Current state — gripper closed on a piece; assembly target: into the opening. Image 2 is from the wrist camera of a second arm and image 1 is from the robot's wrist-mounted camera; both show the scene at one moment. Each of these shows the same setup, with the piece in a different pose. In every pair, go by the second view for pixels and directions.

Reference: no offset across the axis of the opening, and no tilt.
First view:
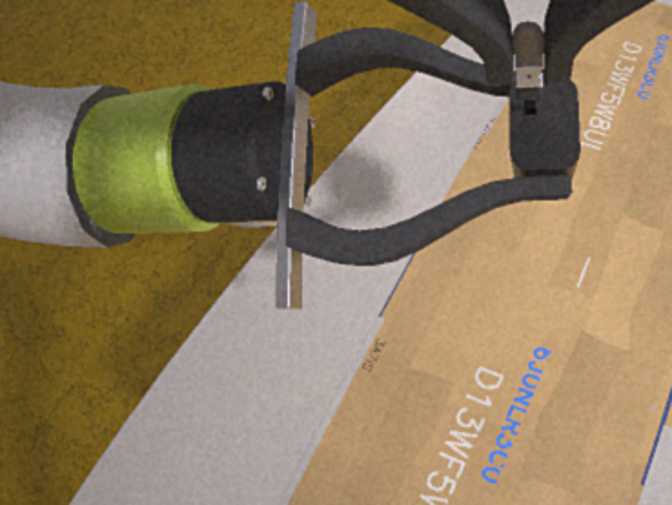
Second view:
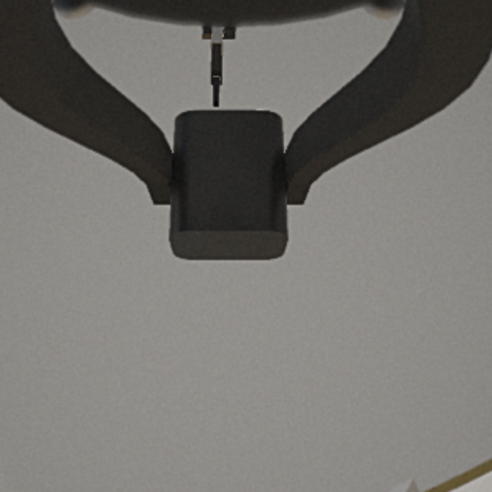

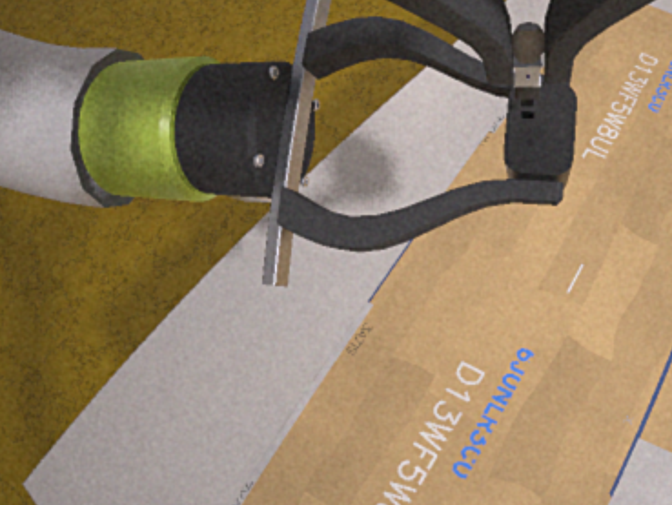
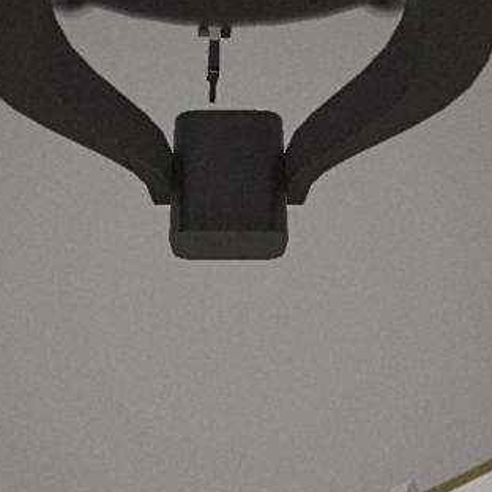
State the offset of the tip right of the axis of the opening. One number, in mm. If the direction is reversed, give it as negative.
-1

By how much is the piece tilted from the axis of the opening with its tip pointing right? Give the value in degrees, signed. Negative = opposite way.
-0.5

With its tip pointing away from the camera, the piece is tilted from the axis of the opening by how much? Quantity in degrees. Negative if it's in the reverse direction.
-1.0
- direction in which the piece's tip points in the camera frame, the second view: [-0.01, 0.96, -0.28]

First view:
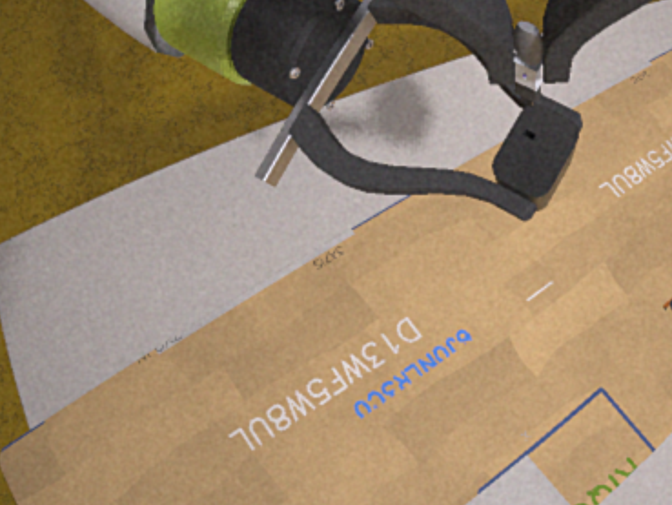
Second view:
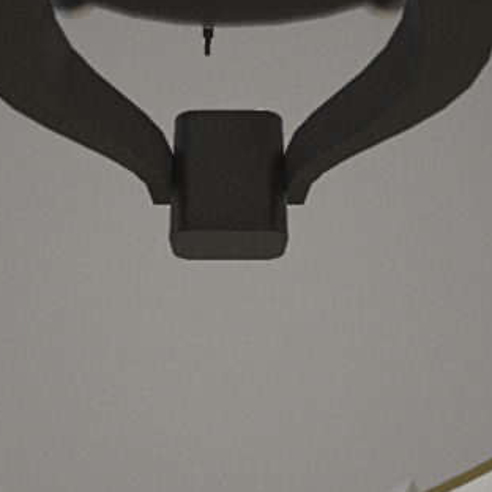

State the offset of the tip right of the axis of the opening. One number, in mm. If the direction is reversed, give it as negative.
-3

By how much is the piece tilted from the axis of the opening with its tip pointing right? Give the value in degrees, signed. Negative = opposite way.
-0.4

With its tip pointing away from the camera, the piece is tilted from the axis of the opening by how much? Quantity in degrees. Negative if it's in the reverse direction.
-0.6
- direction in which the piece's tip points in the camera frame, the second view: [-0.01, 0.96, -0.27]

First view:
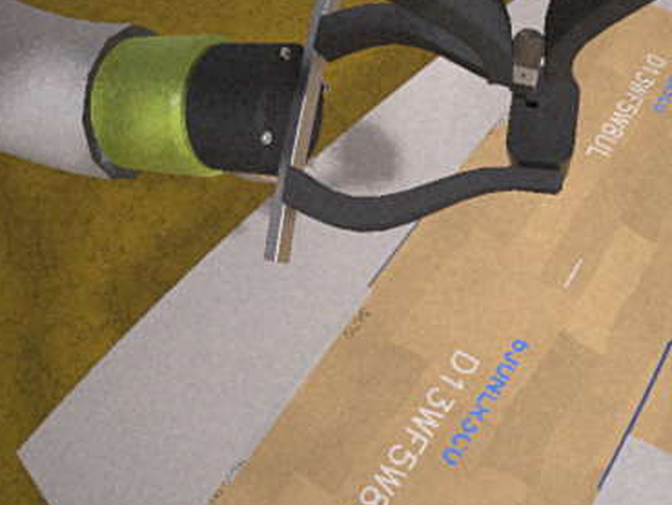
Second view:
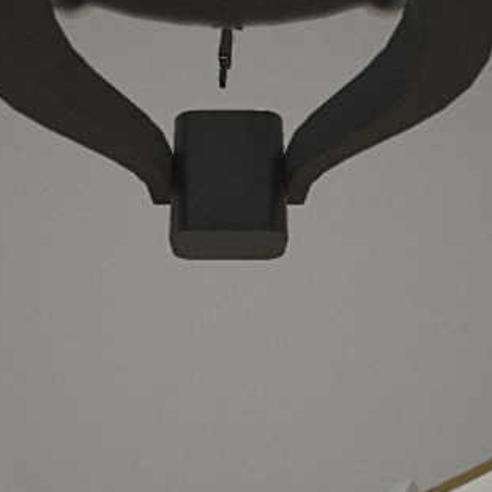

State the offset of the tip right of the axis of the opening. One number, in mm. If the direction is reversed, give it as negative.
2

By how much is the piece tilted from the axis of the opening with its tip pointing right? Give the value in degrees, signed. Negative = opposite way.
-4.1

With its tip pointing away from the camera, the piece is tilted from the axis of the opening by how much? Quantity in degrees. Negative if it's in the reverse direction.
-4.0
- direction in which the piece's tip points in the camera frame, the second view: [-0.07, 0.94, -0.33]
